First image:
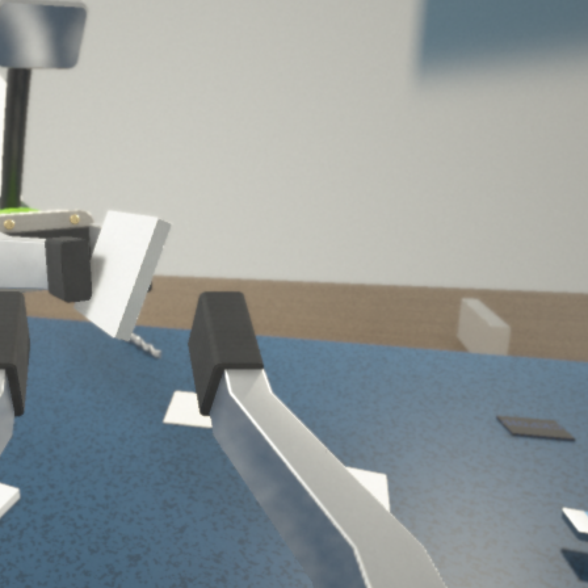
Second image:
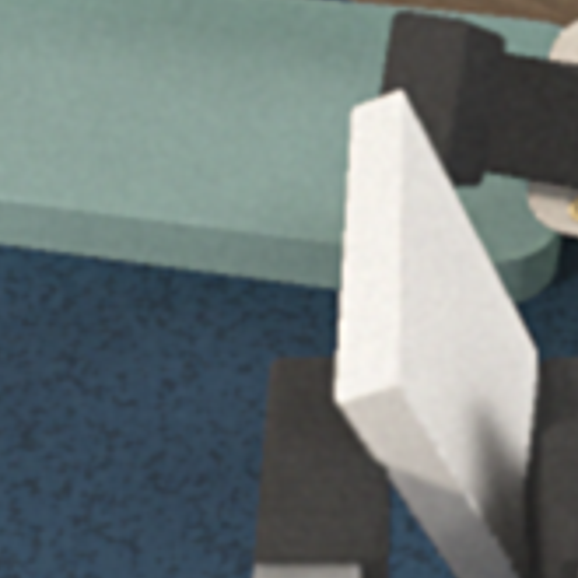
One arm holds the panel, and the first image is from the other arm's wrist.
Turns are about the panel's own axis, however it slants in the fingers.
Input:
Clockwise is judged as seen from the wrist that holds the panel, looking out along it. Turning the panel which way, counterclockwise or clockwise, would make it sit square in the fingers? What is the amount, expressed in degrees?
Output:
24° clockwise
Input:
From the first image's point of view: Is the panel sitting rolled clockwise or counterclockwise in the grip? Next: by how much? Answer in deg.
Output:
24° clockwise
